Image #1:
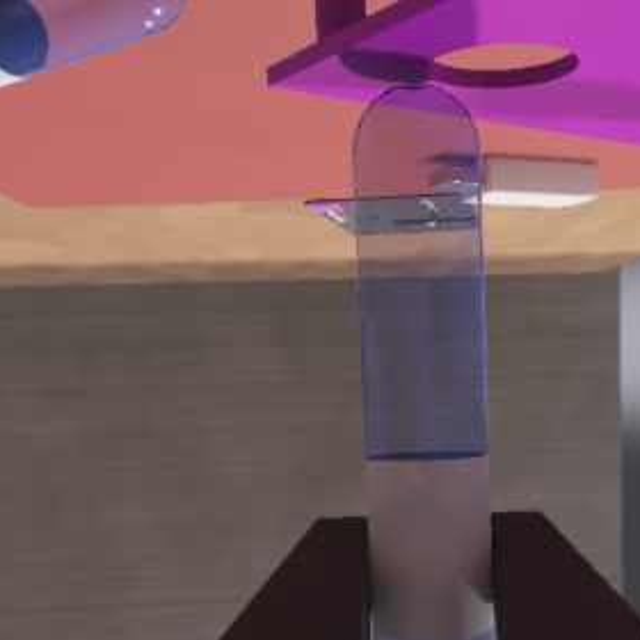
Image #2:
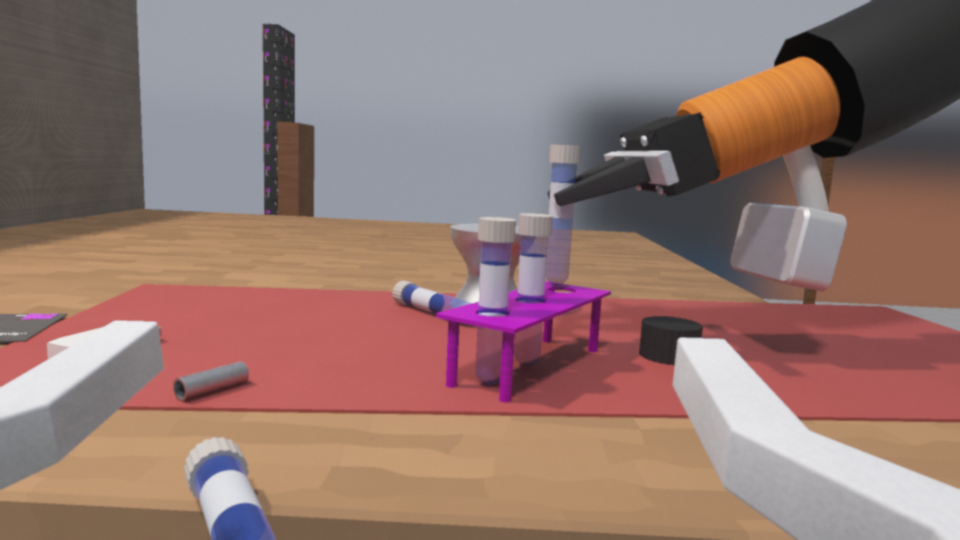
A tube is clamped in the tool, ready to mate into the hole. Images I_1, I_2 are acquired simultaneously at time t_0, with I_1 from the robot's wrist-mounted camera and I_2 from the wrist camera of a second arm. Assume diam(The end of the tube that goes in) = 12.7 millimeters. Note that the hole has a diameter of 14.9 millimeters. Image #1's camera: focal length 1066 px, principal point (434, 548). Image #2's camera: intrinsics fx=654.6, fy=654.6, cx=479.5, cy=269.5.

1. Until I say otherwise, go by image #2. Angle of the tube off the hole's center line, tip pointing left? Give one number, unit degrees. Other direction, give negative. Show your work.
Tip at (556, 284)
50 mm back along its center line: (562, 190)
If it were straight, that would be at (562, 190)
The difference has a component of 0.0 px left
At about 1.93 px/mm, that's 0.0 / 1.93 = 0.0 mm
Its rear end leans asin(0.0 / 50) = 0° that way
Answer: 0

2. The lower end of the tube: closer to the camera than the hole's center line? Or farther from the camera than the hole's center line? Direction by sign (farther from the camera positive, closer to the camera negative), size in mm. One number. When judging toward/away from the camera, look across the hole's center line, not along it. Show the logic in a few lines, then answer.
Image #2: tip at (556, 284), hole at (562, 289)
Image #1: tip at (414, 86), hole at (502, 67)
Let g be the gap along the axis, d the offset away from image #2's camera, and s the offset to the right in image #2
s ≈ -3.3 mm
In image #2 it looks 2.6 mm out along the axis: 0.98 g + 0.19 d = 2.6
In image #1 it looks -8.7 mm across the axis (right is positive): -0.96 d + 0.29 s = -8.7
Solving: g = 1.1 mm, d = 8.1 mm
Answer: 8.1

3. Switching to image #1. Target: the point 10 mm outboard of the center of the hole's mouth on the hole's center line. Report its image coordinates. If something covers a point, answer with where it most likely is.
(504, 175)

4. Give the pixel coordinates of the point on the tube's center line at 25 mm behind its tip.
(423, 345)

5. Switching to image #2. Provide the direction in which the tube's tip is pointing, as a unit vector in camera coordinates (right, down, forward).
[-0.05, 0.98, 0.17]

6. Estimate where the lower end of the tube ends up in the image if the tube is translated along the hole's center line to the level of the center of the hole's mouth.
(556, 286)

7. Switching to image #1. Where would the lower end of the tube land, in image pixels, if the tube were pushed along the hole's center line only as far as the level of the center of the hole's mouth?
(413, 74)

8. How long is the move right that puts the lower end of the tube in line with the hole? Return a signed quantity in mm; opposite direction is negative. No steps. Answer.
8.6

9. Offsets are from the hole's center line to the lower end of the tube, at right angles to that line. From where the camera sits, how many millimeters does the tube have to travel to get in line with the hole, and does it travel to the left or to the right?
8.6 mm, to the right
